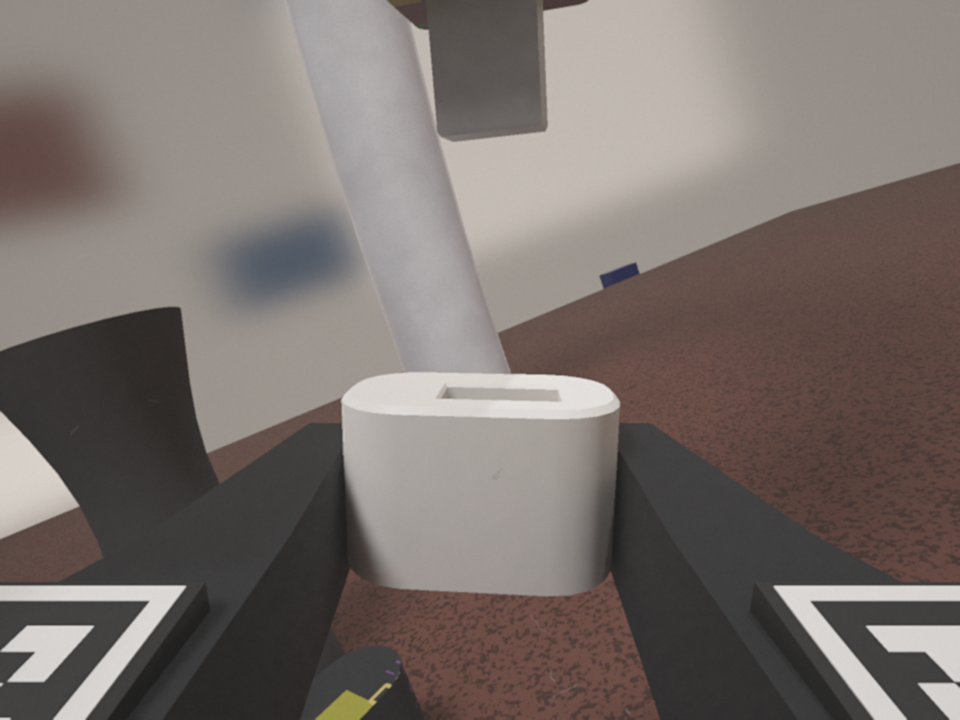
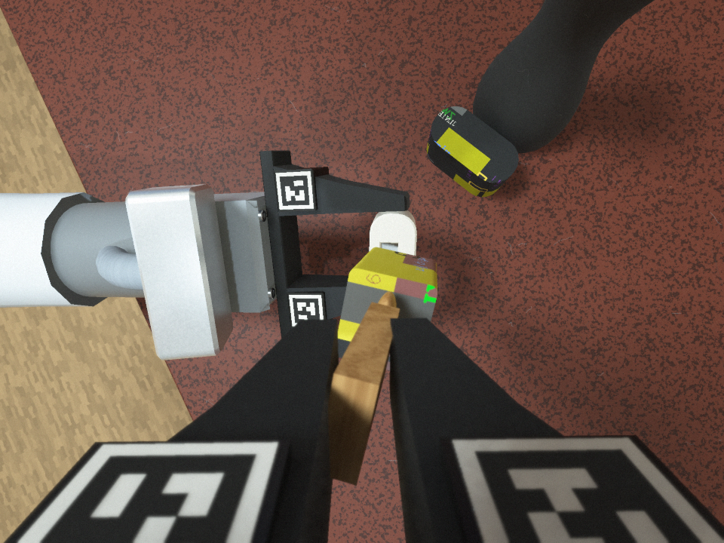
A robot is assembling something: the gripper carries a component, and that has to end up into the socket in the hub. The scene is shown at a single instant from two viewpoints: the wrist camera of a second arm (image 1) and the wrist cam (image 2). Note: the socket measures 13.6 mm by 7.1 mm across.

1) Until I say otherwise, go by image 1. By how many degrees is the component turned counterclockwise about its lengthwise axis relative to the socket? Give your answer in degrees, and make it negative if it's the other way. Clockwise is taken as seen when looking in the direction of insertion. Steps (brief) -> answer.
Across its leading end, its midline runs from (447, 139) to (542, 128)
Matched to the socket, that would run from (445, 138) to (542, 129)
So it's rolled about 10° clockwise
Answer: -10
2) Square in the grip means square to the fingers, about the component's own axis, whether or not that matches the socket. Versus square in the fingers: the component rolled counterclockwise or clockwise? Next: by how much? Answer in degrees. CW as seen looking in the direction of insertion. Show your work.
Across its leading end, its midline runs from (447, 139) to (542, 128)
Square in the fingers, that would run from (445, 138) to (542, 130)
So it's rolled about 12° clockwise
Answer: Clockwise, 12°
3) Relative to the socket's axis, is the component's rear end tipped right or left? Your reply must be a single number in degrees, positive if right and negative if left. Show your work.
Leading end at (493, 134)
10 mm back along its center line: (487, 38)
If it were straight, that would be at (494, 40)
The difference has a component of 7.0 px left
At about 8.91 px/mm, that's 7.0 / 8.91 = 0.8 mm
Its rear end leans asin(0.8 / 10) = 5° that way, so its leading end points right
Answer: -5
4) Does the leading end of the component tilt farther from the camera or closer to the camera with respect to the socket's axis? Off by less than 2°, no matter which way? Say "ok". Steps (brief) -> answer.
If it were straight, the component would be seen about 102° from end-on
It's seen about 98° from end-on
Its rear end leans 102 - 98 = 4° closer to the camera, so its leading end points farther from the camera
Answer: Farther
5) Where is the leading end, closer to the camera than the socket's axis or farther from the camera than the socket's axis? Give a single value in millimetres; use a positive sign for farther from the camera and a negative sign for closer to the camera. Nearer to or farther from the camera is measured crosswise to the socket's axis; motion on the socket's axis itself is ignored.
5.0
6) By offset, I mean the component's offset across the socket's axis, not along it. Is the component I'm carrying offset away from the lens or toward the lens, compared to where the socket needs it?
It's offset away from the lens.
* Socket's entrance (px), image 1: (501, 391)
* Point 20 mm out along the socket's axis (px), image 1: (504, 215)
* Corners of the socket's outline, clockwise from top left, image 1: (447, 383), (558, 386), (562, 401), (439, 398)
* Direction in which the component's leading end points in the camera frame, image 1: [0.07, 0.97, 0.24]
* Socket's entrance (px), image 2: (388, 259)
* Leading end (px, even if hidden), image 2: (400, 277)
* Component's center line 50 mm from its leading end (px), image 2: (383, 325)
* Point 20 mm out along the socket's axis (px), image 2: (386, 273)
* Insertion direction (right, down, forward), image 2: [0.10, -0.28, 0.96]
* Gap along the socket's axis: 29.5 mm
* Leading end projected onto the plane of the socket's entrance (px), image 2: (401, 256)
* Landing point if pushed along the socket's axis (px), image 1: (490, 382)
